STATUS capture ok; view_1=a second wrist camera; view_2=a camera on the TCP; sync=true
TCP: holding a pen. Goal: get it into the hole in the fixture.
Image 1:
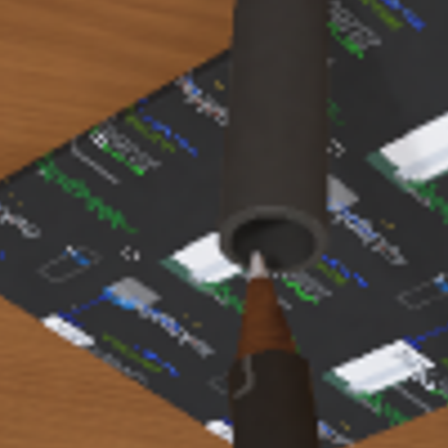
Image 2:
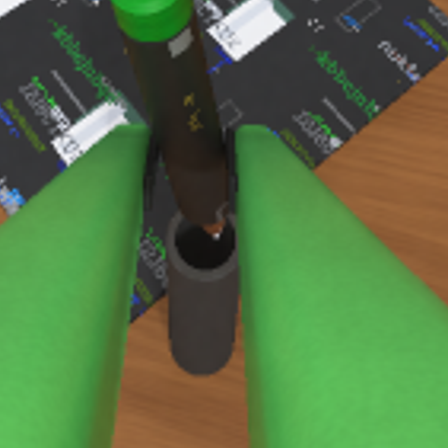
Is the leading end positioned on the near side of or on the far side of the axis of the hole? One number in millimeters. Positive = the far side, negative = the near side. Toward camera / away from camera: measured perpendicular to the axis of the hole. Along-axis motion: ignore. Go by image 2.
-0.1
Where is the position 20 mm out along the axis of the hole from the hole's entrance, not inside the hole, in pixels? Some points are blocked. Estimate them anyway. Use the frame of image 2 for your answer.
(206, 194)
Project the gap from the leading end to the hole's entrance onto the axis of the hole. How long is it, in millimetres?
1.9 mm
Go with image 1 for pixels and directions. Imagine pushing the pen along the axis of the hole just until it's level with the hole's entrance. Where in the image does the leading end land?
(257, 242)
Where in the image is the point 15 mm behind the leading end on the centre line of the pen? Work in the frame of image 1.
(266, 352)
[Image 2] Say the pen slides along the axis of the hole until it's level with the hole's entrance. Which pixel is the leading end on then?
(216, 239)
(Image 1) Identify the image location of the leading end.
(256, 254)
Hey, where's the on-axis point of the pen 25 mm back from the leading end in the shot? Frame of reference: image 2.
(201, 179)
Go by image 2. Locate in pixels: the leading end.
(216, 235)
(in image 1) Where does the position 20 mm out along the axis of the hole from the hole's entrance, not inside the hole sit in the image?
(267, 375)
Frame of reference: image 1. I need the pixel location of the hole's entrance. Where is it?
(272, 243)
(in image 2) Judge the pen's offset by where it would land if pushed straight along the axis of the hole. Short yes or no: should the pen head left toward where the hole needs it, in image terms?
Yes
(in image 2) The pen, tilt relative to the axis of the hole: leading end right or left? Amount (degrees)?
Right, 7.1°
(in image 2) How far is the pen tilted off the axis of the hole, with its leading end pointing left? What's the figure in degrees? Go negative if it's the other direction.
-7.1
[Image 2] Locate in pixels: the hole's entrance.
(205, 238)
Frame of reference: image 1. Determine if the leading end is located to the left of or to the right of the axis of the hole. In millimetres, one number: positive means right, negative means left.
-2.1
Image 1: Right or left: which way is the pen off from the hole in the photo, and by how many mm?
Left, 2.1 mm
